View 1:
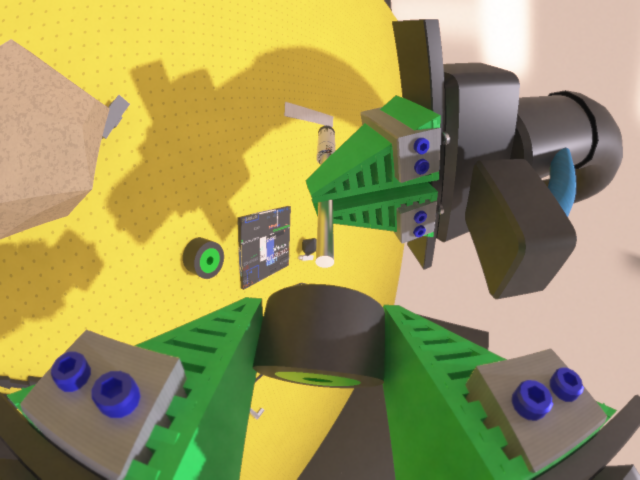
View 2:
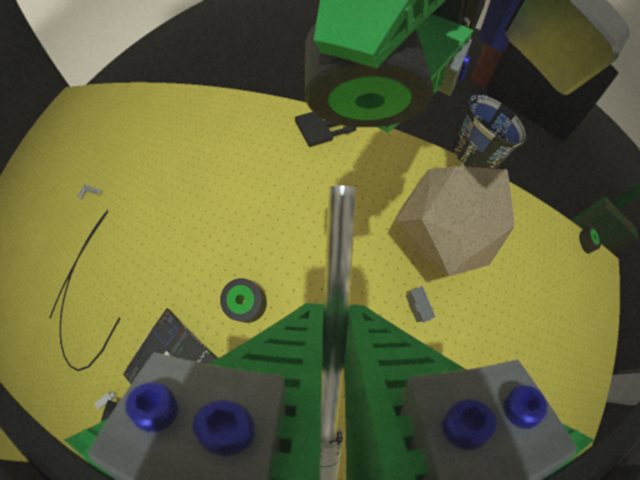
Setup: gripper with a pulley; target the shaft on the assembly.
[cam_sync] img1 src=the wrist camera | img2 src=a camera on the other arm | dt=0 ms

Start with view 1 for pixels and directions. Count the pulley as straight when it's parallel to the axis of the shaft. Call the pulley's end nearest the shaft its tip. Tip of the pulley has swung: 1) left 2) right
2
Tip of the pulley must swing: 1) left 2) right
1
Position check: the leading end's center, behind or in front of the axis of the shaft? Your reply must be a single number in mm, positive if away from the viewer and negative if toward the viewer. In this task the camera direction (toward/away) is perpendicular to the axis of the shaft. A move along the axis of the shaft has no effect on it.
-5
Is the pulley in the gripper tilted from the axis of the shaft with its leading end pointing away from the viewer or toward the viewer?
Toward
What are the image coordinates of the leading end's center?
[325, 310]
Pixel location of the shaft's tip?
[324, 261]
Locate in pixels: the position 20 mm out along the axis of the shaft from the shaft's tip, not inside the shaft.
[323, 323]
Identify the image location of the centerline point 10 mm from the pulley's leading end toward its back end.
[320, 351]
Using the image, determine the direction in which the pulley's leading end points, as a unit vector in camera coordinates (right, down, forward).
[0.11, -0.77, 0.62]
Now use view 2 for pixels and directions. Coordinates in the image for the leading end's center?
[370, 101]
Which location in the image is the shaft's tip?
[342, 187]
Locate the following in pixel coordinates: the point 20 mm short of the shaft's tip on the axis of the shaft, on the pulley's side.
[345, 99]
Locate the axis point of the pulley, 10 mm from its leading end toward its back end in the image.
[365, 67]
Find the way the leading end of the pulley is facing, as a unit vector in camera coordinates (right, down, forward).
[0.02, 1.00, -0.03]
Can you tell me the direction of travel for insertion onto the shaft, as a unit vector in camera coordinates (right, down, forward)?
[-0.05, 1.00, 0.07]
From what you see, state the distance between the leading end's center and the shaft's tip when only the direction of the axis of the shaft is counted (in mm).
19
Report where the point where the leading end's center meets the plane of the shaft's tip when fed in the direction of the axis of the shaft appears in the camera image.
[369, 188]
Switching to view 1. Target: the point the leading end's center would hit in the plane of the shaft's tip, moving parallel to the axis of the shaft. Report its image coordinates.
[326, 249]
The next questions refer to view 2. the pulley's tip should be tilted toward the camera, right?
no
